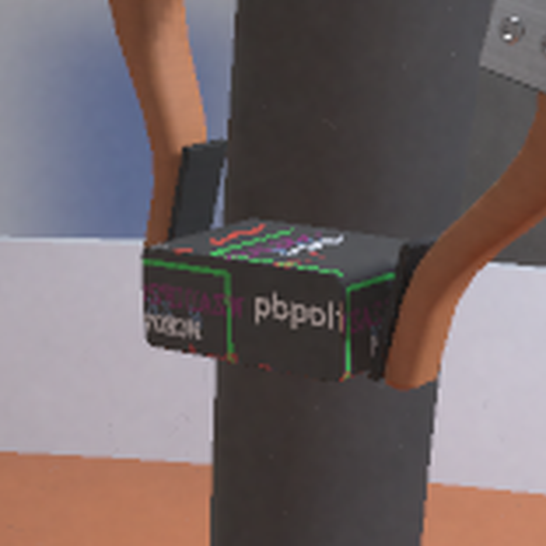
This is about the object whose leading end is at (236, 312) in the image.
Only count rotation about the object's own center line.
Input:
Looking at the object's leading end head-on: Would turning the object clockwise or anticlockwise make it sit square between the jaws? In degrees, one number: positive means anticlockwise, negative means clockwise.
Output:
-15.2
